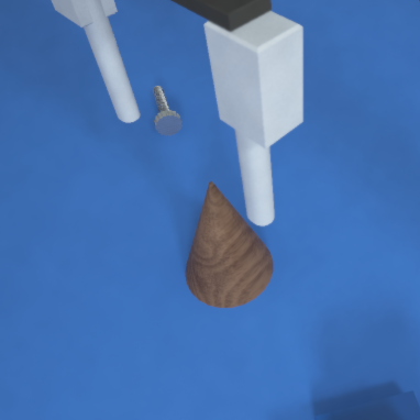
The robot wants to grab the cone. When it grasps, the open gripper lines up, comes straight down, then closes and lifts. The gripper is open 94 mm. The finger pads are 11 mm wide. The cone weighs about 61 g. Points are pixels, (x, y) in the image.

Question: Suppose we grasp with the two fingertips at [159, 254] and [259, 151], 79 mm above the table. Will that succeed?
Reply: Yes.
